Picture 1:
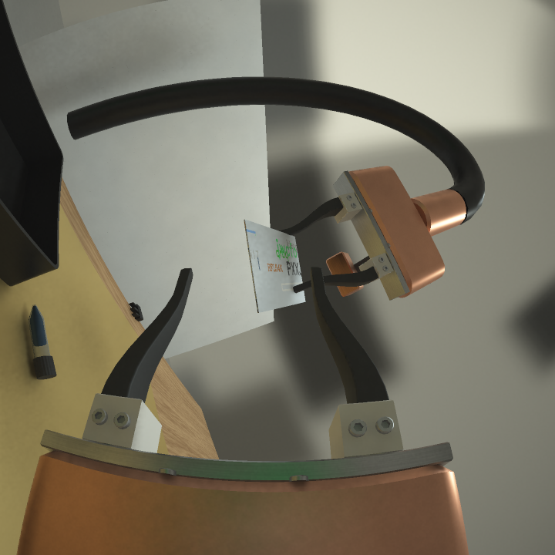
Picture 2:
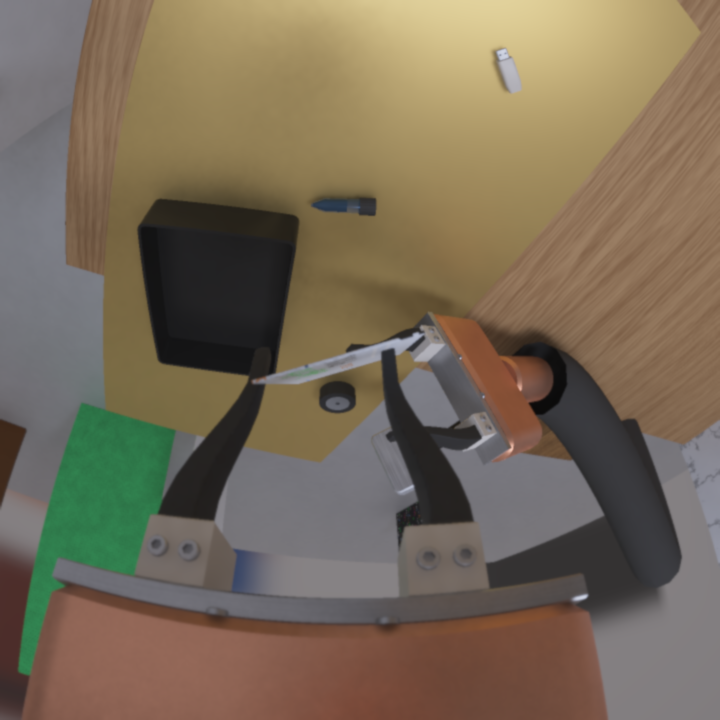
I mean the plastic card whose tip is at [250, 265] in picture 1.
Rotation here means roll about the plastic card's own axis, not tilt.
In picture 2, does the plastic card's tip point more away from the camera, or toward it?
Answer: Away
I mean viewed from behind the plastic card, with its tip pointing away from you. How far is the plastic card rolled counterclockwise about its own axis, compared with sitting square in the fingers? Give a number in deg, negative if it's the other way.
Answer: 16
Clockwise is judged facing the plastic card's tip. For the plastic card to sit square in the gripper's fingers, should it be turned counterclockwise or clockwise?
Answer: Counterclockwise
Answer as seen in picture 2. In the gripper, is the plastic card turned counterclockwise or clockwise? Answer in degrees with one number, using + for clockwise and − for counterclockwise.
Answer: -16
